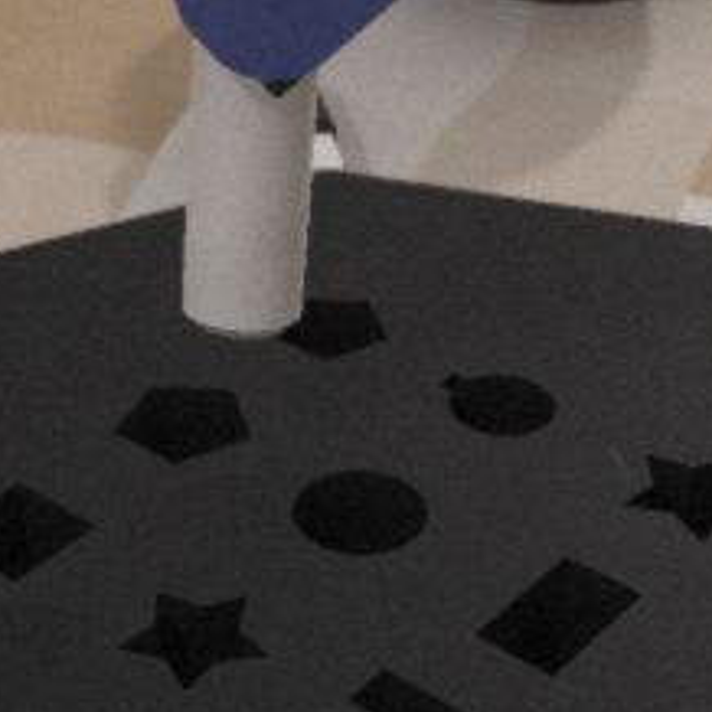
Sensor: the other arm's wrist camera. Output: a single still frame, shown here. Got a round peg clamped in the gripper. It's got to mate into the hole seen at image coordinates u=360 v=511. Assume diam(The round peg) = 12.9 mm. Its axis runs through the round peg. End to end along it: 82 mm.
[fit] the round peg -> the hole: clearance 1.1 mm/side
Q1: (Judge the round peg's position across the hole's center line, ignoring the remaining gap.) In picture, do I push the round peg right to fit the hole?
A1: Yes

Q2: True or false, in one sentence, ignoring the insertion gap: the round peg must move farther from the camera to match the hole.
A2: False, it must not move farther from the camera.

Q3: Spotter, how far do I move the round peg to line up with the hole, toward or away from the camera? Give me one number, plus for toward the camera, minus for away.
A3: +11.5 mm

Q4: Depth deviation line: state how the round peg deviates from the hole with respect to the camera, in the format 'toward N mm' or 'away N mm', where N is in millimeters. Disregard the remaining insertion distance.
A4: away 11.5 mm

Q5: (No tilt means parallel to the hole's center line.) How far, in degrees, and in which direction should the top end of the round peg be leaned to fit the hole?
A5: 4° to the left

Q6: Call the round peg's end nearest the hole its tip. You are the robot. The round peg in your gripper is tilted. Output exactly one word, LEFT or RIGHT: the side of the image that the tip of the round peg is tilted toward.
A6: LEFT

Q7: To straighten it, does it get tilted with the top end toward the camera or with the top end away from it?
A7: Top toward

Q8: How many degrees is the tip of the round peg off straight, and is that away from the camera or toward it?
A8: 11°, toward the camera

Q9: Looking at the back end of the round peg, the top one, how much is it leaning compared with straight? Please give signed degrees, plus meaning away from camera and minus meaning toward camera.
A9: +11°
